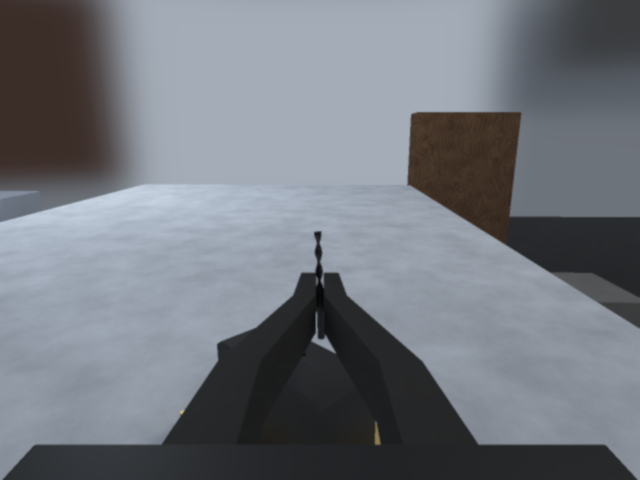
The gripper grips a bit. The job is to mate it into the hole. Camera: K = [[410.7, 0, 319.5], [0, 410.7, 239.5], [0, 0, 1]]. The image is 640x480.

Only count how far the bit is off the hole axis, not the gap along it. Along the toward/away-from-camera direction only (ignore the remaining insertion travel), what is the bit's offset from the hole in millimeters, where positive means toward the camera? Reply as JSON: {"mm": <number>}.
{"mm": 5.9}

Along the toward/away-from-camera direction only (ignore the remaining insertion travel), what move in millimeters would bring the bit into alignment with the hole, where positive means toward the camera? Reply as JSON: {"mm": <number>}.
{"mm": -5.9}

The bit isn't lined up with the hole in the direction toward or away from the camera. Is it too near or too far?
Too near

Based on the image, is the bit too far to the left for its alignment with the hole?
No

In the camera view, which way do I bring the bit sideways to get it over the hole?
To the left

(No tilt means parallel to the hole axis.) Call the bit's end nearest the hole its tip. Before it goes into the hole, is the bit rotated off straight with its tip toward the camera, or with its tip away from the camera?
It's rotated with its tip toward the camera.

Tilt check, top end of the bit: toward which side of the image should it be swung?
Right

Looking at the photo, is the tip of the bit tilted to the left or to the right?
To the right.
